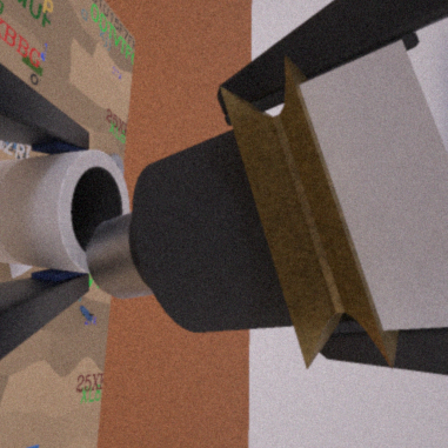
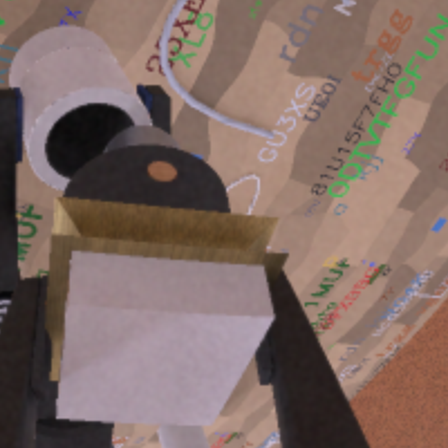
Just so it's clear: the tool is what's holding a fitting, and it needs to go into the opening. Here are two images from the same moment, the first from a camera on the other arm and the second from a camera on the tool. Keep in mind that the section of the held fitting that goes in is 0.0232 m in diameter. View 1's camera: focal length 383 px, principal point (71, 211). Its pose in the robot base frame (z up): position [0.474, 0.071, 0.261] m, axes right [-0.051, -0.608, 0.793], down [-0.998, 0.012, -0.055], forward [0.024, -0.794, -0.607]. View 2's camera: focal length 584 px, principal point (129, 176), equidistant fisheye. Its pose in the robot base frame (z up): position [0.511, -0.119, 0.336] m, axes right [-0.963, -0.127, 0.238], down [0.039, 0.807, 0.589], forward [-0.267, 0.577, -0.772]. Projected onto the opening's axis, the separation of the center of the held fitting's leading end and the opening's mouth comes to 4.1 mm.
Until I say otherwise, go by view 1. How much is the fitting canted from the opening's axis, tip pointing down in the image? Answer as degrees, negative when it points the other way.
15
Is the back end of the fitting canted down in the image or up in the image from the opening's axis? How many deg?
15° up
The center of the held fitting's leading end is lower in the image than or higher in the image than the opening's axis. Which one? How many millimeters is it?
14.7 mm lower
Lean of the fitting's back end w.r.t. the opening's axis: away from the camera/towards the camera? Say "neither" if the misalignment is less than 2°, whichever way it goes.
towards
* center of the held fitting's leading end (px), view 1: (108, 260)
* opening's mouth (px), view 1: (99, 211)
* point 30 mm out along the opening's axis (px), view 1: (195, 211)
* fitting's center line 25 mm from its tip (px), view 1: (183, 242)
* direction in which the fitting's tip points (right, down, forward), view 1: [-0.71, 0.27, 0.65]
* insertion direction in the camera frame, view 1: [-0.78, 0.00, 0.62]
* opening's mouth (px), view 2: (91, 143)
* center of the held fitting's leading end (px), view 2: (142, 151)
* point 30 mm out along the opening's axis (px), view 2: (120, 210)
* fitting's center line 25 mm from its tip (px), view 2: (145, 210)
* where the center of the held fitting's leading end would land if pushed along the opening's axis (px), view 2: (138, 144)
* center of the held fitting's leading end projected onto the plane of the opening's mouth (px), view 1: (97, 259)
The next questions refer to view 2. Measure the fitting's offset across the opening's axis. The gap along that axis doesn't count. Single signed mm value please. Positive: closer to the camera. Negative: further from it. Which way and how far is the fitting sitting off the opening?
-7.9
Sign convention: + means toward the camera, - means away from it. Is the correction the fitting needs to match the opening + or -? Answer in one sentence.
The correction is +.
